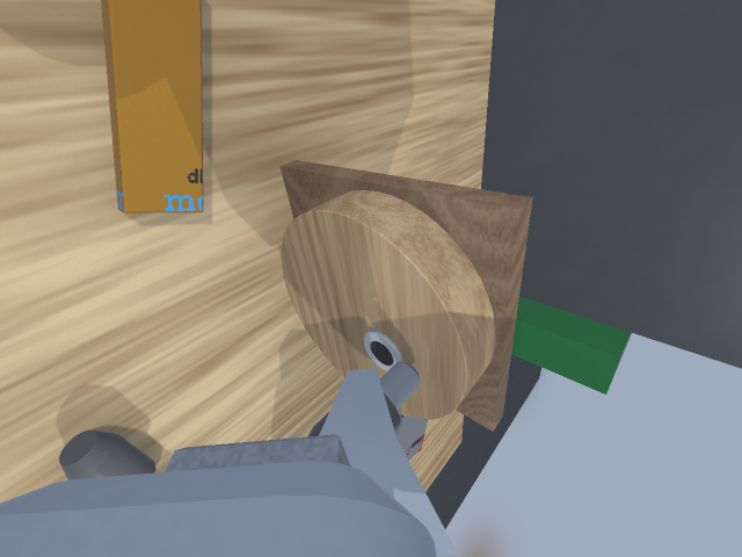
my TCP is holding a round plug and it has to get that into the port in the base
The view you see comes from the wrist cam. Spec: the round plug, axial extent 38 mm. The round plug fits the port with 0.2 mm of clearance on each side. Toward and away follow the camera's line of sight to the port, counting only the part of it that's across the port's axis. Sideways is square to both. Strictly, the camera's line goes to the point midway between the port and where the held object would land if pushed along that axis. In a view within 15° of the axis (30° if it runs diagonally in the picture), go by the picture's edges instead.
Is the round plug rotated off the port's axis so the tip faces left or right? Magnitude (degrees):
1° right
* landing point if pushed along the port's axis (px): (412, 368)
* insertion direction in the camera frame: [0.66, -0.48, 0.58]
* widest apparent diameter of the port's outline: 31 px
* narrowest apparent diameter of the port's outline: 15 px
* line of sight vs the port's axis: 61°
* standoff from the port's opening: 1 mm
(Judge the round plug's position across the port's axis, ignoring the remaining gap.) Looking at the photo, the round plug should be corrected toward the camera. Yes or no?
No
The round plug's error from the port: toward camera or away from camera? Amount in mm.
Toward camera, 7 mm.
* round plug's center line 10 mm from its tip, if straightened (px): (388, 394)
